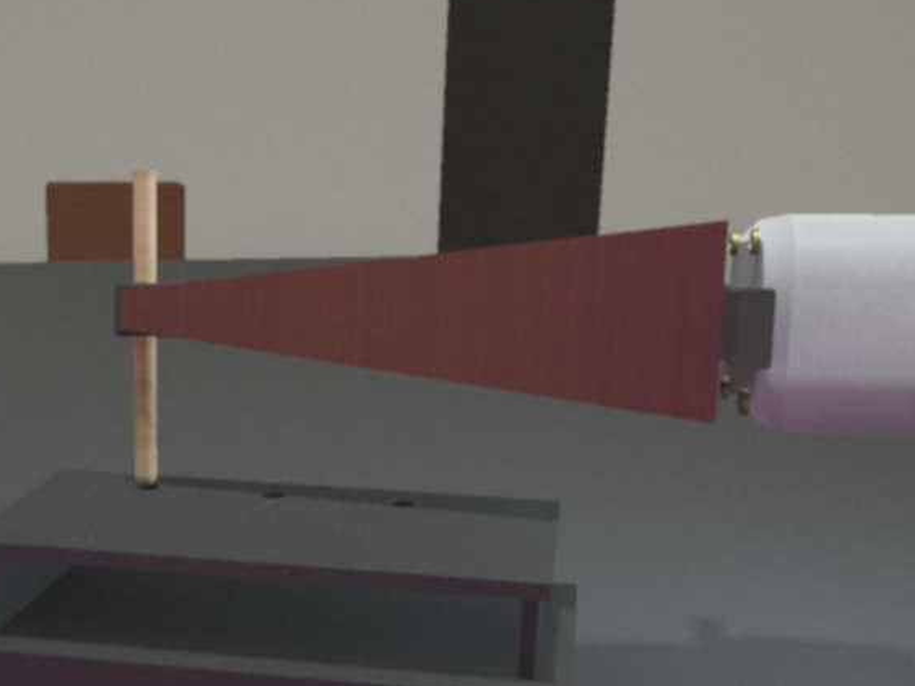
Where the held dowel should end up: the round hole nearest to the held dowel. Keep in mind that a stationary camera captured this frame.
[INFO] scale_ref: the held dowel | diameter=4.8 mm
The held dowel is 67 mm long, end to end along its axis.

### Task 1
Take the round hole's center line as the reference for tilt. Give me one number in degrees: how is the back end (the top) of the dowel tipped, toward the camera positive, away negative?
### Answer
-5°
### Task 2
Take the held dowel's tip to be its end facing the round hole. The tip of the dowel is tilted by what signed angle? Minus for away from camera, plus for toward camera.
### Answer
+5°
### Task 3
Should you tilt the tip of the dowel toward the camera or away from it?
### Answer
away
